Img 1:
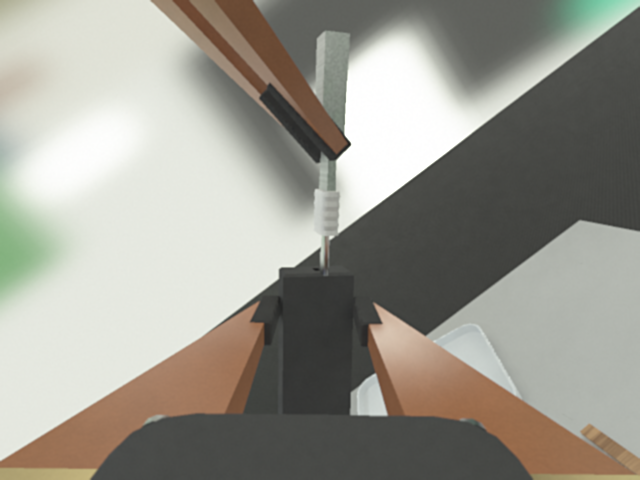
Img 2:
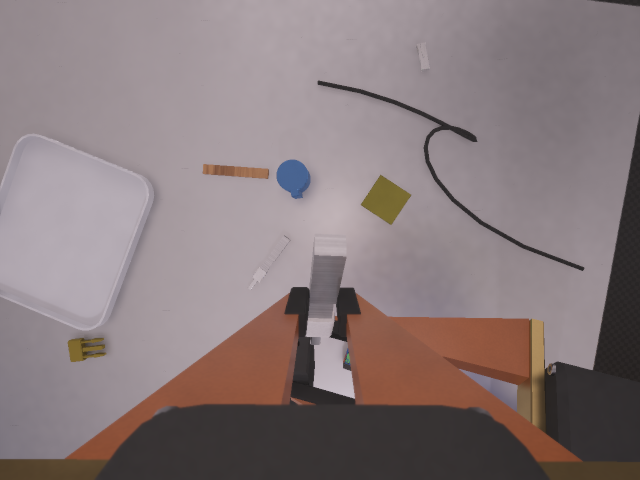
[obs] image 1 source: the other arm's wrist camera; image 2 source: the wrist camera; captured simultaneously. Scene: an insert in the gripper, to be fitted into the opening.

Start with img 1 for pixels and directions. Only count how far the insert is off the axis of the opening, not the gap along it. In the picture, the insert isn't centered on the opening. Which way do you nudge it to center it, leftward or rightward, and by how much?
Leftward, 2.7 mm
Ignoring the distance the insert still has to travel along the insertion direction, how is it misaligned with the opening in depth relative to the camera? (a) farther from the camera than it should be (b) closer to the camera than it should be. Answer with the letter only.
b
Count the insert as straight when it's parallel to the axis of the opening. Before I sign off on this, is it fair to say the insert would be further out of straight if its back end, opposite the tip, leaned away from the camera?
No
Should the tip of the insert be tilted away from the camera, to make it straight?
No
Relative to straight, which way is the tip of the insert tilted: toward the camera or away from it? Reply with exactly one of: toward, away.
away
